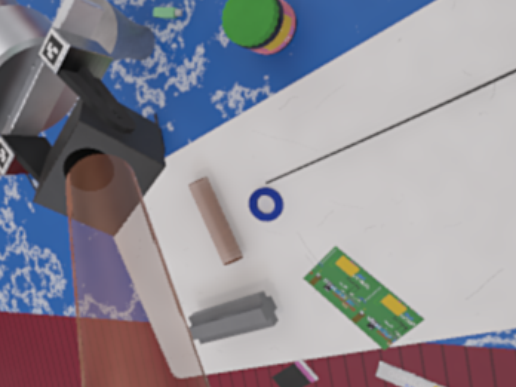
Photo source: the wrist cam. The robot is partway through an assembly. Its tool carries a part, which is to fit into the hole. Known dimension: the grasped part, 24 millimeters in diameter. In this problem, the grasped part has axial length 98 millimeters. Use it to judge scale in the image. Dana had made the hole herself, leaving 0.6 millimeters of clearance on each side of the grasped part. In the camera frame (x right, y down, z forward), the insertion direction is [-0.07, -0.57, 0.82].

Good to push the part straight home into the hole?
Not yet. Tilt the part's back end 9° left, pivoting on its tip. Move the part 5.4 mm left and 28.5 mm away from the camera. Then guide it straight in.

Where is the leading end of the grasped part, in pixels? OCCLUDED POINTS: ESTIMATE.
(101, 183)

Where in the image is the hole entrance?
(88, 170)

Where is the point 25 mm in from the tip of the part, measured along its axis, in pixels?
(110, 228)

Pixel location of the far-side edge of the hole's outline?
(86, 191)

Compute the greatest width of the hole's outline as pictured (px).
52 px

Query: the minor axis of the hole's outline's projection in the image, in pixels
43 px

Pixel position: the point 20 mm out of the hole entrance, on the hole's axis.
(85, 193)

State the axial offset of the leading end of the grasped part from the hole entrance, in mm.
54.7 mm

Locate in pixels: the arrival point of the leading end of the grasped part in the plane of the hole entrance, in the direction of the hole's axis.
(106, 118)

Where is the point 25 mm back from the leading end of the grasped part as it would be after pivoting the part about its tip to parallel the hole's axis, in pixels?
(97, 229)
